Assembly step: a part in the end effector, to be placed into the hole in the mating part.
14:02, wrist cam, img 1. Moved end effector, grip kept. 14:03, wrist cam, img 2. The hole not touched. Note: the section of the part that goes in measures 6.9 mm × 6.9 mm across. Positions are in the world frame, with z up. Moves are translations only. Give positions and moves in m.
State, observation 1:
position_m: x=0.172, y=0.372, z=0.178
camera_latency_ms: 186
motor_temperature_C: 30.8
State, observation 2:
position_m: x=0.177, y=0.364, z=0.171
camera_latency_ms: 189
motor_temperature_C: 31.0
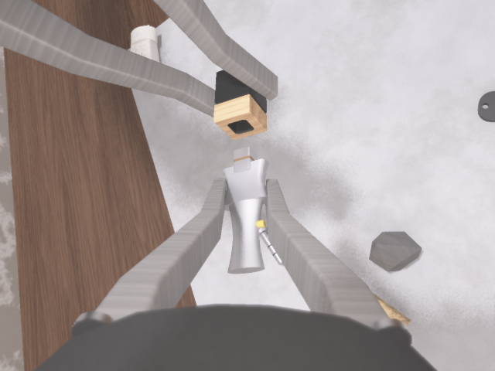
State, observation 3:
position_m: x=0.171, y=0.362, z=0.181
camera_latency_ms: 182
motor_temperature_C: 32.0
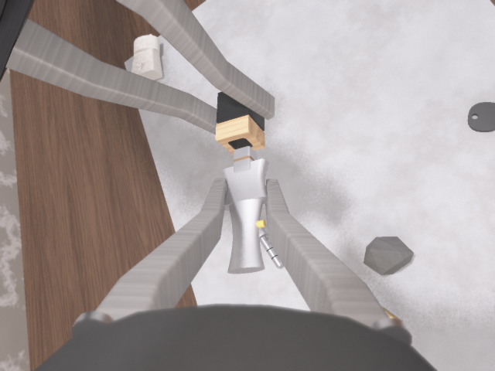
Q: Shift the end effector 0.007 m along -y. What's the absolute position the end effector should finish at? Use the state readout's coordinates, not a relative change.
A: x=0.171, y=0.355, z=0.181

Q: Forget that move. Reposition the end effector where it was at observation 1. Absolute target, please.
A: x=0.172, y=0.372, z=0.178
